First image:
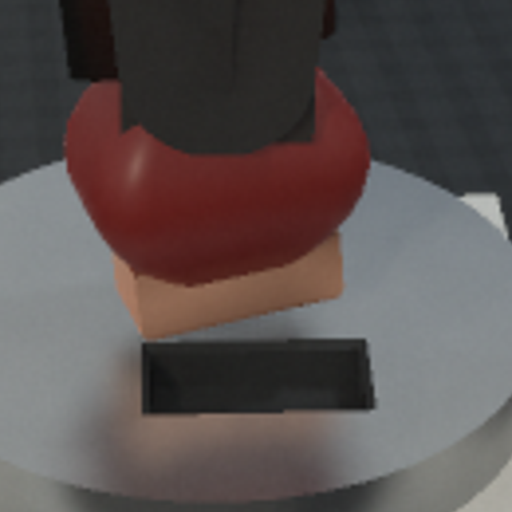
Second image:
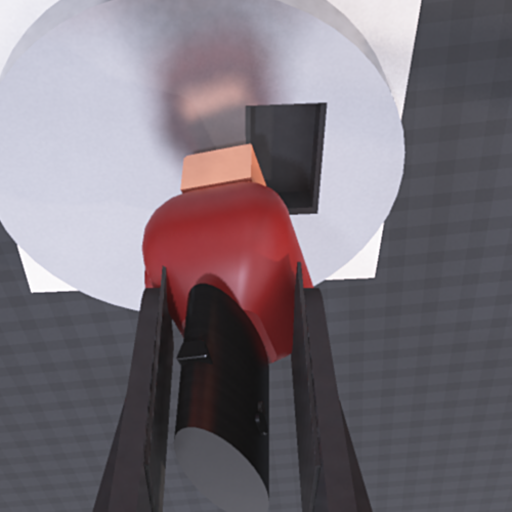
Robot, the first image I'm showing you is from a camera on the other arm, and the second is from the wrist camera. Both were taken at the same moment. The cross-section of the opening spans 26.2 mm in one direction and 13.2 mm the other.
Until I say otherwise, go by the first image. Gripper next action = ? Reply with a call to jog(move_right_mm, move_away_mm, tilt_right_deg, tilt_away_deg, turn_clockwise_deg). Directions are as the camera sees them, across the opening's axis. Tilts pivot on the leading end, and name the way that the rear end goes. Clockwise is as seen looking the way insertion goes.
jog(3.5, -9.5, 5, -5, 15)
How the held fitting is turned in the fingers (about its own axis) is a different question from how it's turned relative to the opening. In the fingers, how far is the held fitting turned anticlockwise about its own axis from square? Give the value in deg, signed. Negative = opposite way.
+16.0
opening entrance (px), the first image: (257, 375)
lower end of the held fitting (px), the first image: (230, 297)
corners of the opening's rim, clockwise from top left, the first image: (150, 346), (359, 342), (368, 405), (149, 410)
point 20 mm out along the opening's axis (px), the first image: (259, 237)
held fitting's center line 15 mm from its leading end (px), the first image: (219, 190)
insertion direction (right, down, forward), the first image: [-0.06, 0.87, 0.49]
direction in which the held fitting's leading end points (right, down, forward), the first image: [0.04, 0.90, 0.43]
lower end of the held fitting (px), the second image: (236, 194)
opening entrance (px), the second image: (283, 163)
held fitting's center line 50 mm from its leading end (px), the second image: (226, 437)
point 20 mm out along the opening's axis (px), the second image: (295, 233)
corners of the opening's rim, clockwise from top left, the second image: (250, 109), (321, 106), (313, 210), (250, 213)
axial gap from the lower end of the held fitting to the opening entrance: 0.005 m
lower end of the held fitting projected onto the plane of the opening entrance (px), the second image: (235, 177)
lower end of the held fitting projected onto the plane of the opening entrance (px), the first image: (230, 331)
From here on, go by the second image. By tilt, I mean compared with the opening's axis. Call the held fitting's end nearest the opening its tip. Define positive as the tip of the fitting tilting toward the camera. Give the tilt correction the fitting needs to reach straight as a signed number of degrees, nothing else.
-4.8
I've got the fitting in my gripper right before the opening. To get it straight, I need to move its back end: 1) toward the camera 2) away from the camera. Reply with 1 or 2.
1
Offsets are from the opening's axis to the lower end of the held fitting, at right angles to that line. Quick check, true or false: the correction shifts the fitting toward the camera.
True
